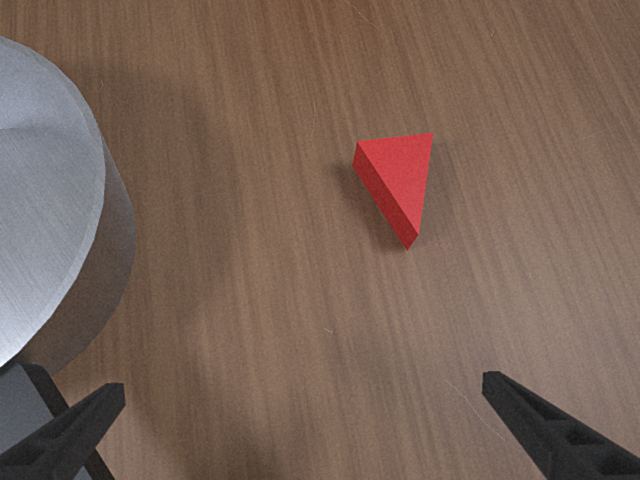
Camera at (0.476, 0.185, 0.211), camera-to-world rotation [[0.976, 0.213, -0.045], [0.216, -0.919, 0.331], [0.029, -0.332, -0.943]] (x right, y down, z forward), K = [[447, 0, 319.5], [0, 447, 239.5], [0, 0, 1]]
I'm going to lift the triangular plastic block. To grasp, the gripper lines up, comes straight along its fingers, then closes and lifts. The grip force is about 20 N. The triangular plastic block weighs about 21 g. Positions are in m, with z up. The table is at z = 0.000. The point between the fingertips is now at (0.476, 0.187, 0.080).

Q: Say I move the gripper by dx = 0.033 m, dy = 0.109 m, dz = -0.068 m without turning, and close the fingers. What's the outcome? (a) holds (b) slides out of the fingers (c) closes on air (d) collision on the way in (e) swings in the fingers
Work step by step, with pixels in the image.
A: Open fingertips: (321, 181) and (518, 178)
Their height above the table: 0.013 m
Way in: clear.
The fingers overlap it by 0.015 m from their tips.
Width at the pads: 0.025 m
Once gripped, the pads press on it about 20° from head-on.
Weight: about 21 g
Center of mass: (397, 179)
The pads can hold that.
Answer: a
